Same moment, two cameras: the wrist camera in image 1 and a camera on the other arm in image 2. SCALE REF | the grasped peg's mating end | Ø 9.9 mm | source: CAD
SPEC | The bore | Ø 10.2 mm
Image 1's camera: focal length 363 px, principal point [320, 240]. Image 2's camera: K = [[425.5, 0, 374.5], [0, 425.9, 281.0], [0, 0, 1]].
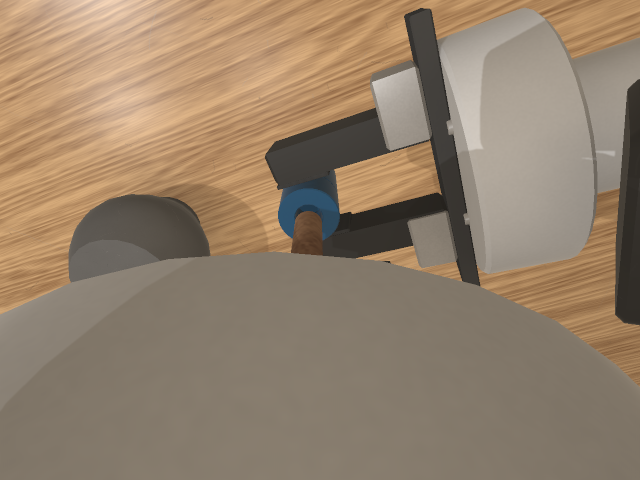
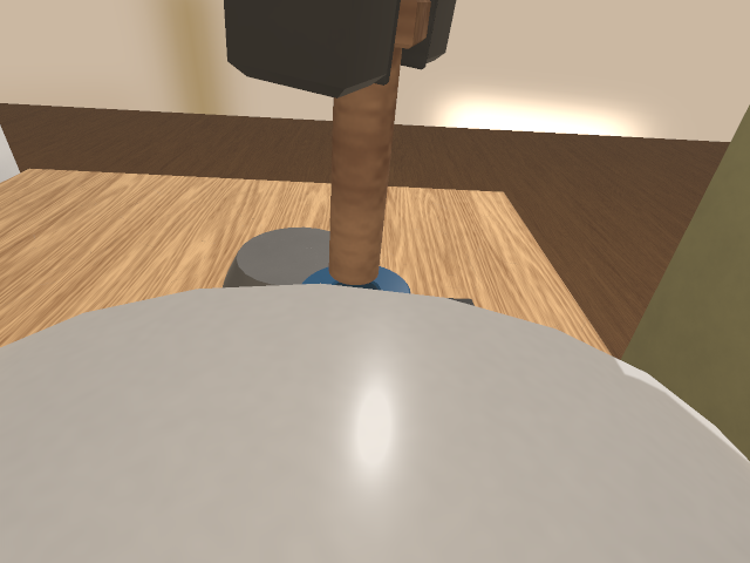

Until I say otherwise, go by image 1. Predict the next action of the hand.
Tilt the grasped peg's rear end 5° away from the camera, pivoting on its tip. Then push it straight in.
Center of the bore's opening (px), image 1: [308, 217]
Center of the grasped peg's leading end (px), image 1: [308, 223]
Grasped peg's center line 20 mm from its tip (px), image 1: [307, 249]
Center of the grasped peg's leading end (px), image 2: [353, 270]
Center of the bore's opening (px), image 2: [353, 290]
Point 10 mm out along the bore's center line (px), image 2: [353, 247]
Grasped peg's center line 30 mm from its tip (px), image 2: [364, 113]
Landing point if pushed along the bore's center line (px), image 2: [354, 290]
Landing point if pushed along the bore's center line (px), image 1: [308, 217]
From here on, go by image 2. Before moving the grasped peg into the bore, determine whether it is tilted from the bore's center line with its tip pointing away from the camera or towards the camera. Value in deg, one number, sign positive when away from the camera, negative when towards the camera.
2
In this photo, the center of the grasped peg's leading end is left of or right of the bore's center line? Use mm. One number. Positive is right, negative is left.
0.1
